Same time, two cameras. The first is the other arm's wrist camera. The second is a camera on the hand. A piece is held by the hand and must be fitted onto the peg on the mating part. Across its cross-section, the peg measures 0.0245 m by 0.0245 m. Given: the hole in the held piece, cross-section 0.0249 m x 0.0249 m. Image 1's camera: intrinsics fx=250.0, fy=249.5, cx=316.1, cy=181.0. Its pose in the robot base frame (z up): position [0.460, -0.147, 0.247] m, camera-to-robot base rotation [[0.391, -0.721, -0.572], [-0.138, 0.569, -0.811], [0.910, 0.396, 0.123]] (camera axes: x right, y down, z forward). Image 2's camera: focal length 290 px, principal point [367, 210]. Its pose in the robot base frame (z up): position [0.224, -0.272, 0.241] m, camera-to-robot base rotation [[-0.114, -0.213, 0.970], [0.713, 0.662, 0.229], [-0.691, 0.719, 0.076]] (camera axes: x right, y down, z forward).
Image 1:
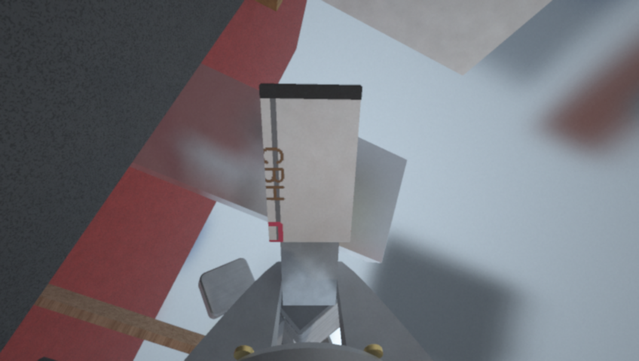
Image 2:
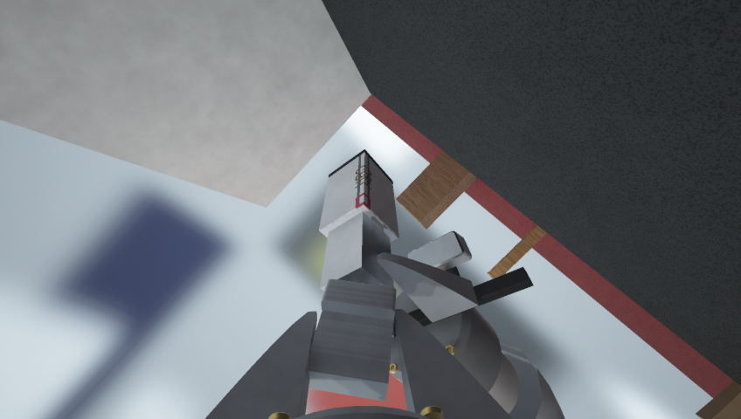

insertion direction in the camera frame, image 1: [0.02, -0.93, -0.36]

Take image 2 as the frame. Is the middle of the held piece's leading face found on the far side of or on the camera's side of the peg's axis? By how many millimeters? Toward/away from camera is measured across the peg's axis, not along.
1.7 mm to the camera's side

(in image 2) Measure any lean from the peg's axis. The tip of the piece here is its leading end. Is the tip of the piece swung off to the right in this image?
Yes.
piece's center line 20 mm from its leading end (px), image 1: [307, 320]
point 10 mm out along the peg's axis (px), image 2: [356, 310]
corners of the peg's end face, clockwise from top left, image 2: [319, 288], [361, 266], [394, 293], [354, 311]
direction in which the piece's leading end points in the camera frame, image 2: [0.14, -0.60, 0.79]
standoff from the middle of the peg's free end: 7.6 mm
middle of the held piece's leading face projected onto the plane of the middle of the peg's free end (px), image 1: [304, 285]
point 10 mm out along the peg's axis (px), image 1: [309, 300]
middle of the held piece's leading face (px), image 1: [304, 296]
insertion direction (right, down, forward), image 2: [0.00, -0.64, 0.77]
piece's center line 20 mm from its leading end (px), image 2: [353, 347]
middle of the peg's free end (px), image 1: [309, 285]
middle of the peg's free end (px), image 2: [357, 291]

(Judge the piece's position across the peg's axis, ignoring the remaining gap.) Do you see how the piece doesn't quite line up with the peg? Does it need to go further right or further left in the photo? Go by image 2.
It needs to go further left.

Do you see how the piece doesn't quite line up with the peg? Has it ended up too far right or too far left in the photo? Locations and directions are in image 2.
It's ended up too far right.
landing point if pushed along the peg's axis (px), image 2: [361, 288]

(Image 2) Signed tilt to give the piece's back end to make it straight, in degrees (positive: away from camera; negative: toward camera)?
+2°
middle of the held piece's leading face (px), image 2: [361, 303]
